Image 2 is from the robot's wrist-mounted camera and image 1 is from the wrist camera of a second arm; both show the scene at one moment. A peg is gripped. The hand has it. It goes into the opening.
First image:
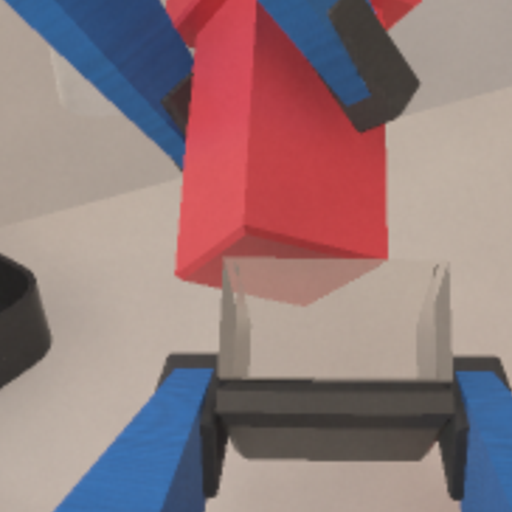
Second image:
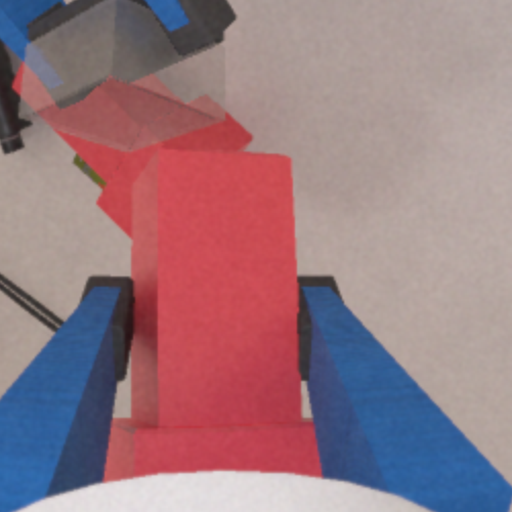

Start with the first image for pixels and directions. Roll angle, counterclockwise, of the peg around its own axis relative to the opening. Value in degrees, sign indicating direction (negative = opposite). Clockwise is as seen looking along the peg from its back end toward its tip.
30.9
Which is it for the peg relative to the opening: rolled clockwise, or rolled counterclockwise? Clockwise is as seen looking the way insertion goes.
counterclockwise
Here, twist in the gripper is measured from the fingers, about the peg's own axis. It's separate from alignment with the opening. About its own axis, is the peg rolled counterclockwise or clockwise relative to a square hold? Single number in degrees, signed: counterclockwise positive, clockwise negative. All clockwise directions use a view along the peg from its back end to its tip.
-15.8
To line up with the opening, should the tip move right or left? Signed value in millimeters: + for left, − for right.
-10.6
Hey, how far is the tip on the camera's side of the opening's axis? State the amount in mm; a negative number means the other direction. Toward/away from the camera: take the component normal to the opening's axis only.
-18.8
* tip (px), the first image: (277, 274)
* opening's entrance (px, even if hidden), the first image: (334, 294)
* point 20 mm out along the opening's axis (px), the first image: (335, 190)
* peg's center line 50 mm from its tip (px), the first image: (285, 60)
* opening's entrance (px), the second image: (120, 119)
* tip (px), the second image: (207, 168)
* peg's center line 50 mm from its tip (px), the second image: (210, 377)
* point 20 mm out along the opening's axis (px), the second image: (117, 199)
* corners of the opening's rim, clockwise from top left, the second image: (30, 117), (112, 80), (212, 120), (127, 149)
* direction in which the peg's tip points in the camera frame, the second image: [-0.01, -0.93, 0.38]
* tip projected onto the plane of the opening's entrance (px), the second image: (207, 128)
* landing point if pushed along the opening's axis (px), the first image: (276, 324)
